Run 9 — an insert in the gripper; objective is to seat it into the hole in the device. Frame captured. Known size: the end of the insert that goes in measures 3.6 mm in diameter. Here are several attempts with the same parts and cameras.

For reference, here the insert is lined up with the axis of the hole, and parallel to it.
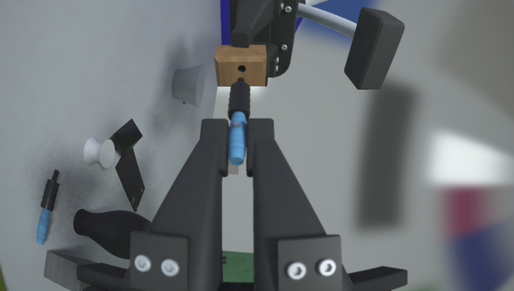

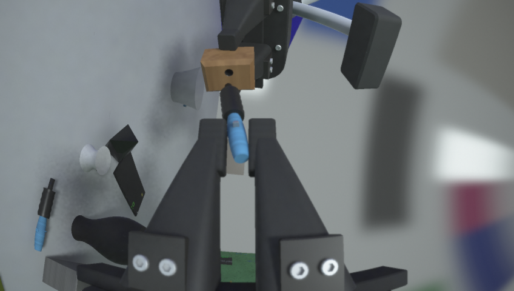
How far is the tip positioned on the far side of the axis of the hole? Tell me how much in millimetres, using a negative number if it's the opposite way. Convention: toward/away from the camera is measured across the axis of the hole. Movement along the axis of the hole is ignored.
3.5

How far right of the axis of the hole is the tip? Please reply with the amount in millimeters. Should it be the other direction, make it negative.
0.6

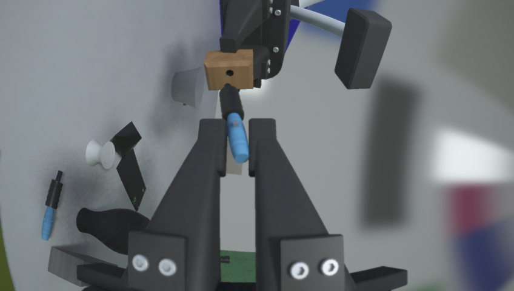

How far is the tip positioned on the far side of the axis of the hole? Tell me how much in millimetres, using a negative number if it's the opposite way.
-2.3

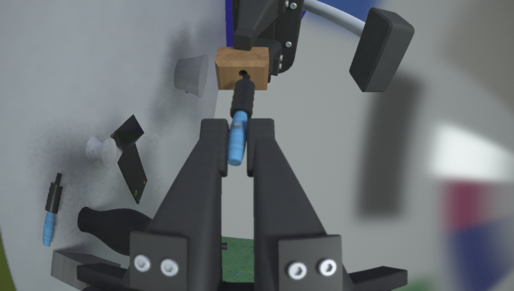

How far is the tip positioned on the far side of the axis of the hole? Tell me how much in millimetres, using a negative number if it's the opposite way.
-2.6

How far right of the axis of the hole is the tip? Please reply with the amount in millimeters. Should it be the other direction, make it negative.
1.9

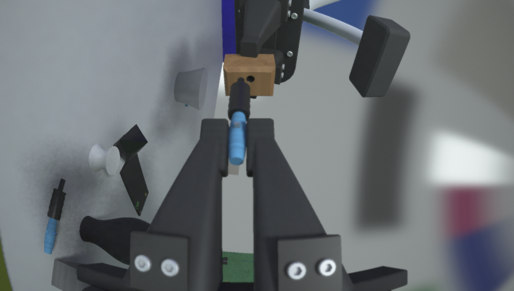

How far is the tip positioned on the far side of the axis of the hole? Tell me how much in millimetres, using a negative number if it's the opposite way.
-4.0

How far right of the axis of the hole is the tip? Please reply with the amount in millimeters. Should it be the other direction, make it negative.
-4.8

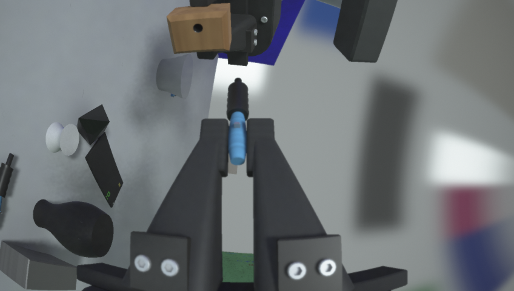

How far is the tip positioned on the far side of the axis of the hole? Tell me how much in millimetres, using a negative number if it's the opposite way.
20.9

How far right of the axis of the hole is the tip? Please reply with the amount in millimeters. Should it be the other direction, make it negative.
23.9

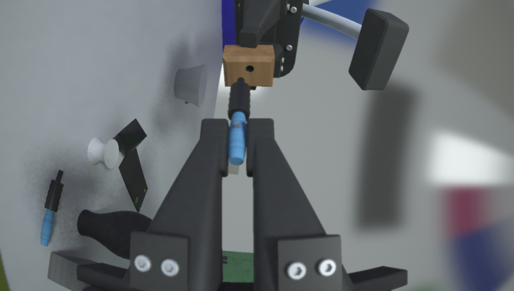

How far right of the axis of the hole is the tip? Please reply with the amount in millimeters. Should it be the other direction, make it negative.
-4.2

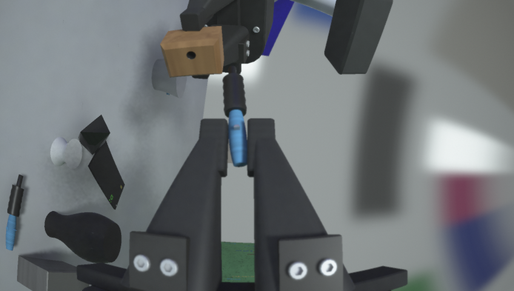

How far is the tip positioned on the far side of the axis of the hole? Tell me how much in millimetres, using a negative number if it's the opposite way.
2.8

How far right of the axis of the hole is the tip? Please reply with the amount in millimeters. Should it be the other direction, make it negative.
19.6
